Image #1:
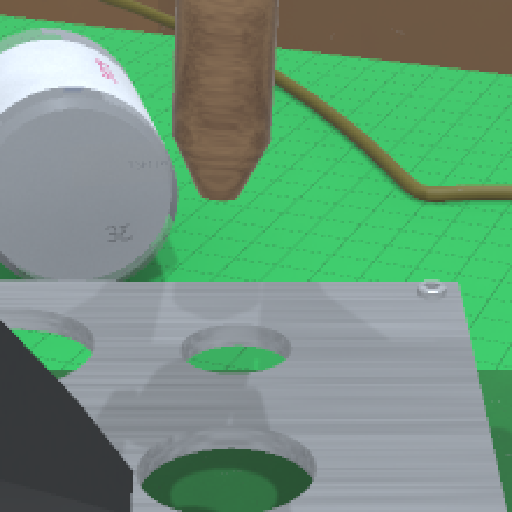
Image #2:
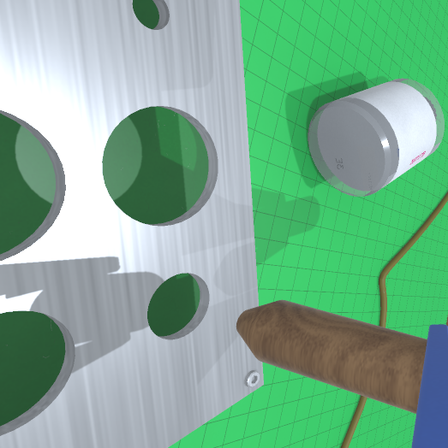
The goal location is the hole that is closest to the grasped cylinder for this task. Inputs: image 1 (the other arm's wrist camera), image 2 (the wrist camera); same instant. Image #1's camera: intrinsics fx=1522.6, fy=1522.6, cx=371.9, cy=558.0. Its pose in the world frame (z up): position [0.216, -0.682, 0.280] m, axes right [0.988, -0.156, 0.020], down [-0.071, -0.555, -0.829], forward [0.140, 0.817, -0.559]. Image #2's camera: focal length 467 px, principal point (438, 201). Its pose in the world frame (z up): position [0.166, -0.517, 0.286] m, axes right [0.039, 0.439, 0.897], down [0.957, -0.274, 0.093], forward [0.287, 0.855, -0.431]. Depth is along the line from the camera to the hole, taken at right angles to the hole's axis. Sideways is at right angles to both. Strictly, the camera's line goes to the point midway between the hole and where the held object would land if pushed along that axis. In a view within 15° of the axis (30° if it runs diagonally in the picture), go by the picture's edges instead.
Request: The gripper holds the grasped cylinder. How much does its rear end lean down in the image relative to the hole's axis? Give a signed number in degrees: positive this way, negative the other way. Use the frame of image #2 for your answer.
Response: 0.9
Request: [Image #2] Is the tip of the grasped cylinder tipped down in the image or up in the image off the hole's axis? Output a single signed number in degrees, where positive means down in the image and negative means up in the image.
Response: -0.9
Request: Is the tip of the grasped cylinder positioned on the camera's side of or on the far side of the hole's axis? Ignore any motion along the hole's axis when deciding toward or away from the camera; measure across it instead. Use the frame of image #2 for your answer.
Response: camera's side
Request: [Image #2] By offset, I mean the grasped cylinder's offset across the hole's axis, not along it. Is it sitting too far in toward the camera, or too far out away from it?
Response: Too far in toward the camera
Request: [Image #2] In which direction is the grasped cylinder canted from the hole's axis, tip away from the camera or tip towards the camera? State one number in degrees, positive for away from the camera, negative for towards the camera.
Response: -6.3
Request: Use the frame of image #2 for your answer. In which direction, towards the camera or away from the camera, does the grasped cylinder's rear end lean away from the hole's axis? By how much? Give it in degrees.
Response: 6.3° away
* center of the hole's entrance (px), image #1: (235, 348)
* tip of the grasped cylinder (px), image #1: (218, 195)
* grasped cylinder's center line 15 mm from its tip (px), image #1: (222, 101)
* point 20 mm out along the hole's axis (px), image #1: (232, 239)
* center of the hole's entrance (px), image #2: (180, 305)
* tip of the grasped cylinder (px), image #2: (245, 321)
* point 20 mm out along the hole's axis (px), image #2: (228, 319)
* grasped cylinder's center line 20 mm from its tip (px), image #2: (308, 340)
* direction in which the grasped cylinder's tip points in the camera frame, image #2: [-0.93, -0.15, 0.34]
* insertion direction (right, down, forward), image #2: [-0.90, -0.09, 0.43]
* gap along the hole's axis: 28 mm
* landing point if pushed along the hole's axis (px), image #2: (175, 301)
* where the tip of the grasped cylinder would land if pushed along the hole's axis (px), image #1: (224, 352)
